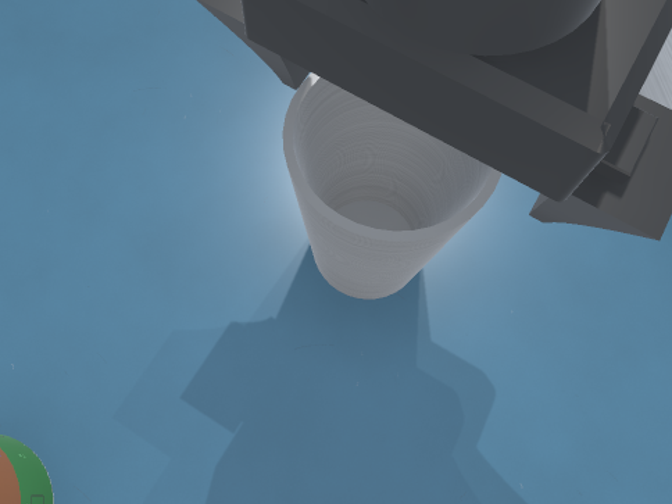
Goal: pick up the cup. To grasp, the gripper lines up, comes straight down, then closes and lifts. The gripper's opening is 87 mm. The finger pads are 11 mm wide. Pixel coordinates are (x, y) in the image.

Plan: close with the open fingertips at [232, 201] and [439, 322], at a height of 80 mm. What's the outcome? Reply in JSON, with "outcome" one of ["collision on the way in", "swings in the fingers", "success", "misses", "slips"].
{"outcome": "slips"}
